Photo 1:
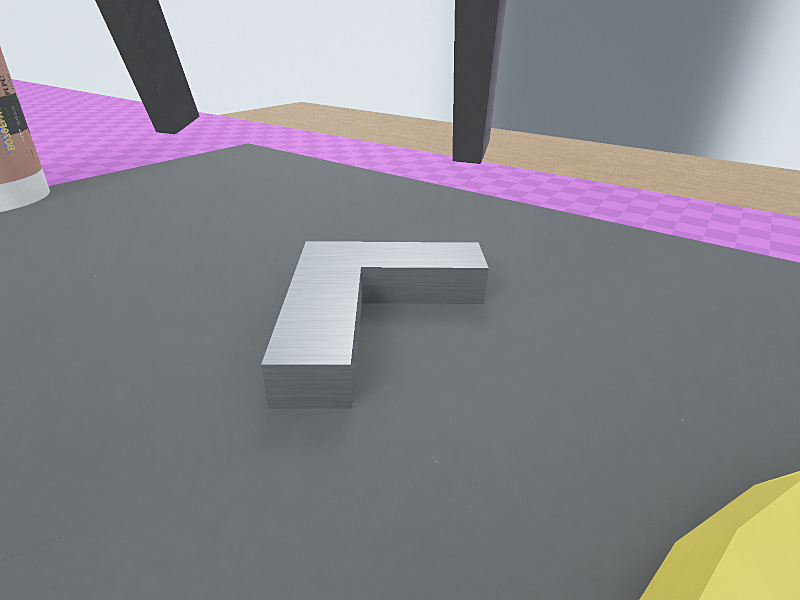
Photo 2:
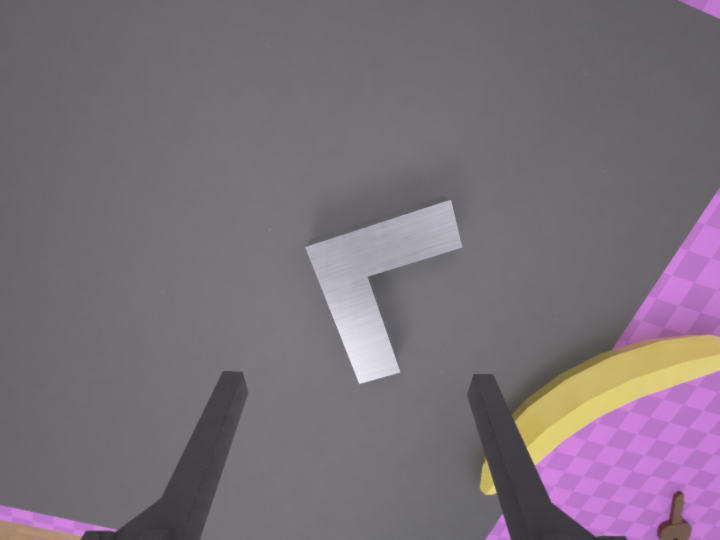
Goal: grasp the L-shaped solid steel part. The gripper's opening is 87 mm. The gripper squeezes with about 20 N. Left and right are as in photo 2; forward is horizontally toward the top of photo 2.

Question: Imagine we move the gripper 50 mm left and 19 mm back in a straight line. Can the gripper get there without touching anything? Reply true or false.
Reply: true
